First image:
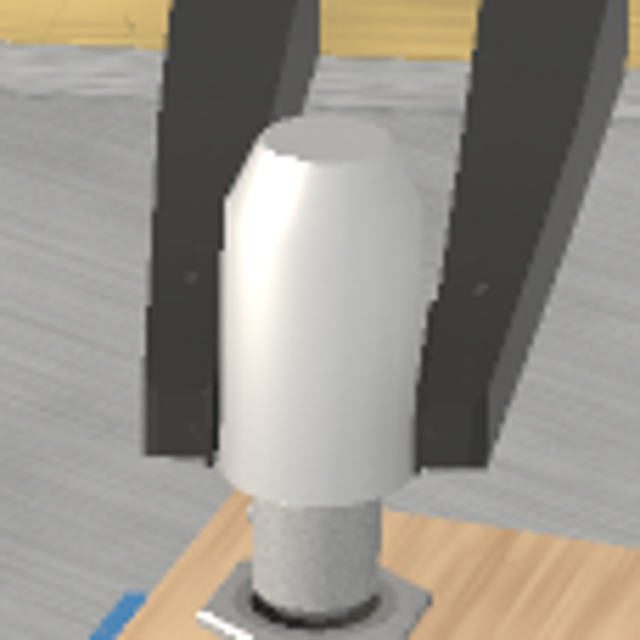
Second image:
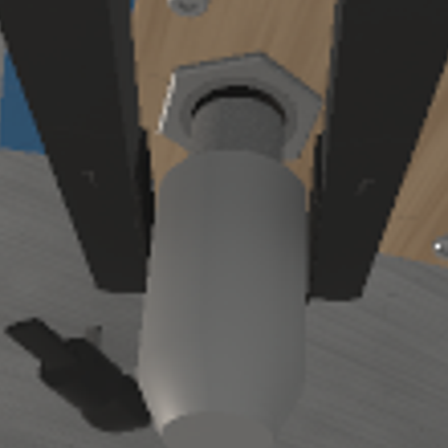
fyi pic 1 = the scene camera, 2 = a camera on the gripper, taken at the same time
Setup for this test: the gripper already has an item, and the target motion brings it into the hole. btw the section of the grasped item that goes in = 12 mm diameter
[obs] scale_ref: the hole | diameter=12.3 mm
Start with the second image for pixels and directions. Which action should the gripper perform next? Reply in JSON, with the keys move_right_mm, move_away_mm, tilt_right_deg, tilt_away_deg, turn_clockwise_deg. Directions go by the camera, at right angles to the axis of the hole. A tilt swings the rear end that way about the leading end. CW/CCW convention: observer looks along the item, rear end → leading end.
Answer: {"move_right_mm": 0.0, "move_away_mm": 0.0, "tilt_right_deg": 0, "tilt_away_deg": 0, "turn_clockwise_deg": 0}
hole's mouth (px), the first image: (315, 600)
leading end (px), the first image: (315, 598)
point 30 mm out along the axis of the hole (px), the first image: (321, 307)
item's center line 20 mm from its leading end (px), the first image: (319, 405)
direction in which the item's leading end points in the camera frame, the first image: [-0.04, 0.96, 0.27]
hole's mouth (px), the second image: (238, 119)
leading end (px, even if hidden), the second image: (238, 120)
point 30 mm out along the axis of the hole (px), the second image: (225, 306)
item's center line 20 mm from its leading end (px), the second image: (230, 238)
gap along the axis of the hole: 0.2 mm
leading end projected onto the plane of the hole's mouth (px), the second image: (238, 119)
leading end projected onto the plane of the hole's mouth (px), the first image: (315, 600)
